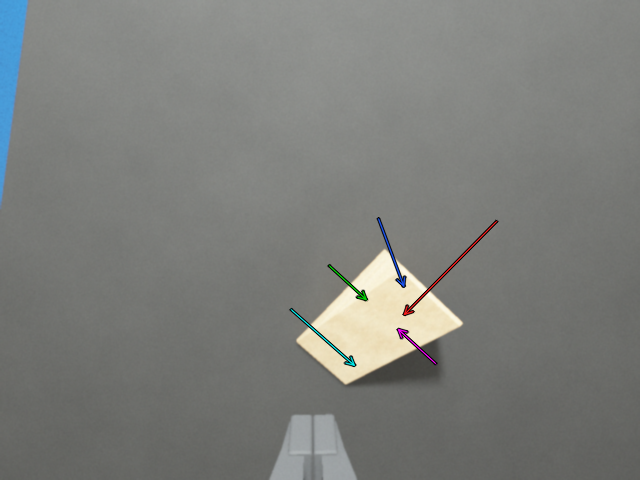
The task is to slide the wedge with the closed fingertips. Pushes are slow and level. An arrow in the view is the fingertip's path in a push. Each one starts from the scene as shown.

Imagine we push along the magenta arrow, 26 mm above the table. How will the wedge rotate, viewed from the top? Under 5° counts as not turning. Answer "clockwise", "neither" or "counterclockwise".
neither

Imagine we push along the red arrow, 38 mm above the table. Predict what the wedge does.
It slides along with almost no turn.

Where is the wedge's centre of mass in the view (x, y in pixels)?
[382, 313]
